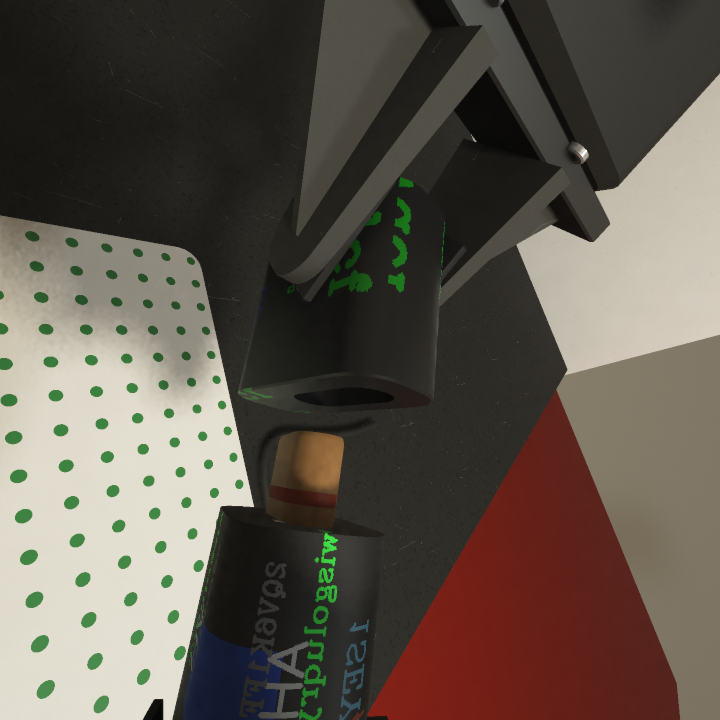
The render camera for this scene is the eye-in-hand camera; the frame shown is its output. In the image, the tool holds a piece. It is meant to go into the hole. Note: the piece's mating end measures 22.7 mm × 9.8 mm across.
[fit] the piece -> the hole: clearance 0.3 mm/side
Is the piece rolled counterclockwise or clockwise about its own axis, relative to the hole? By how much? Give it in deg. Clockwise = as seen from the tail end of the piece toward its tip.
counterclockwise, 23°

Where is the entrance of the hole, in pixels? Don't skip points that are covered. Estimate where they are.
(340, 398)

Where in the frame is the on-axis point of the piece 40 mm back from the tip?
(271, 671)

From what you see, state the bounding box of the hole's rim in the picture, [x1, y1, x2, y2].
[294, 387, 394, 406]

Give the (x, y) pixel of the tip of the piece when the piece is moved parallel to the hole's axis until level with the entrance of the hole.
(315, 403)

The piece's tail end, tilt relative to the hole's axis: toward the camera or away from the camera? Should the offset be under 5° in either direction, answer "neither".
neither

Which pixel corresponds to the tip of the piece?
(310, 437)

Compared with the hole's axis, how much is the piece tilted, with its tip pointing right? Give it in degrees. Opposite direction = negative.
0

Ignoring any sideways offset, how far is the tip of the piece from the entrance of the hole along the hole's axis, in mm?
7 mm

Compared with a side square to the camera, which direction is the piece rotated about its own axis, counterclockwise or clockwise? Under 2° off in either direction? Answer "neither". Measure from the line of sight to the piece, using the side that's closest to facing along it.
clockwise

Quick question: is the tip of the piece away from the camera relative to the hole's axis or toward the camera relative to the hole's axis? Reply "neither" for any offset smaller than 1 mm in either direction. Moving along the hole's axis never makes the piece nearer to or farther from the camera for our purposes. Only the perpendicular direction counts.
away

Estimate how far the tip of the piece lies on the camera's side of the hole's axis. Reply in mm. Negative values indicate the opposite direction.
-9

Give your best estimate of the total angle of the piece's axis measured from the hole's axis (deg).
0°
